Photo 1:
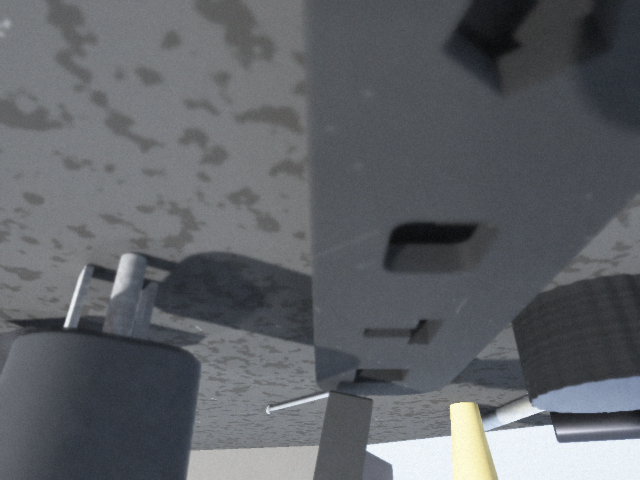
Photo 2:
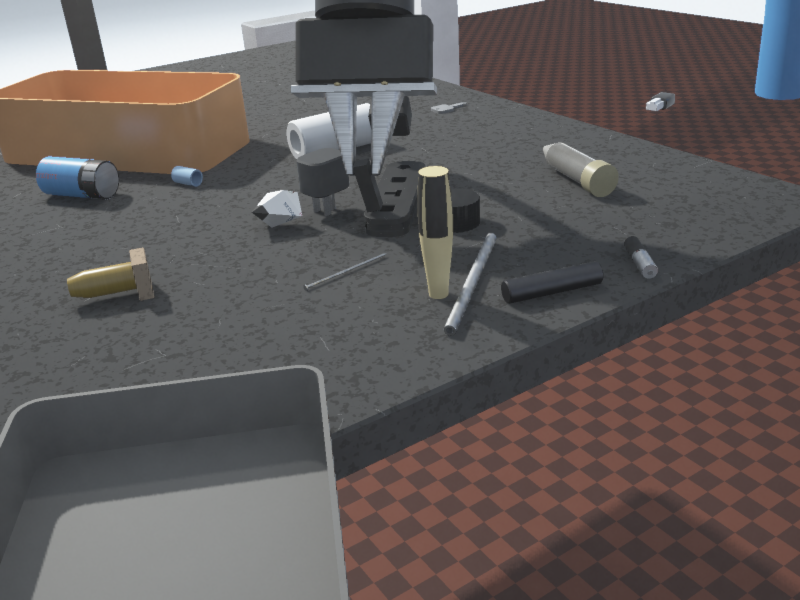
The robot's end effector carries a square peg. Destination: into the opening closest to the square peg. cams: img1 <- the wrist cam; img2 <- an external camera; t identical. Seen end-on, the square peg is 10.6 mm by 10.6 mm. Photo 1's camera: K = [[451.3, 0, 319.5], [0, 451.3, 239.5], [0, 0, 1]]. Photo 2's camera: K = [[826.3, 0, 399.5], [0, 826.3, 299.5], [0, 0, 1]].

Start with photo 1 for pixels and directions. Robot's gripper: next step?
Tilt the square peg's rear end 12 deg to the right and 4 deg nearer to the camera, pivoting on its tip. Move the square peg 0.0076 m to the right and 0.0071 m nearer to the camera. Then slide it straight in.
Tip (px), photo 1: [350, 397]
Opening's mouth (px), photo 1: [380, 376]
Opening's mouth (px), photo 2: [386, 207]
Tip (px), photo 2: [375, 208]
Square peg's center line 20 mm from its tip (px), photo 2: [367, 184]
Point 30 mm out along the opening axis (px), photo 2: [383, 169]
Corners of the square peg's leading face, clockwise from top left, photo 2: [370, 206], [382, 203], [380, 210], [368, 212]
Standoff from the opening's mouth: 0.0031 m
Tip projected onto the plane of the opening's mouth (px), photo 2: [375, 211]
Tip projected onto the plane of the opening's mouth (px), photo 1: [349, 384]

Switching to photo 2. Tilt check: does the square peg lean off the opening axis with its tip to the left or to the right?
Right
